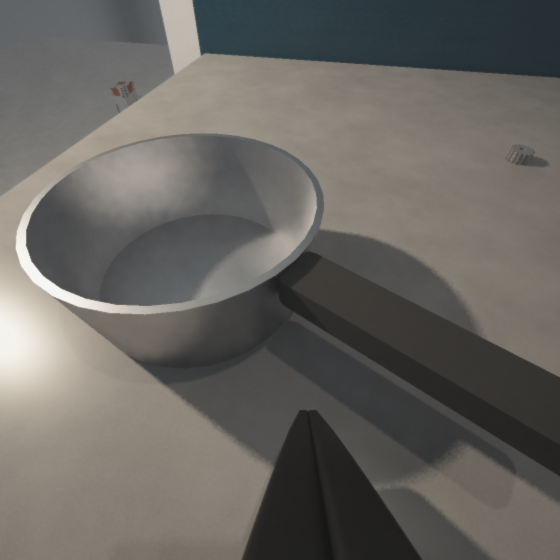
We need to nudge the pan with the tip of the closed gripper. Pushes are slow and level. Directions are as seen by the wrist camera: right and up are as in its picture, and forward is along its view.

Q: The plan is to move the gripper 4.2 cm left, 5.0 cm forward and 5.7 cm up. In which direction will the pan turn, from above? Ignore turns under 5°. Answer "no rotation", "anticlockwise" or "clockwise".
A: no rotation
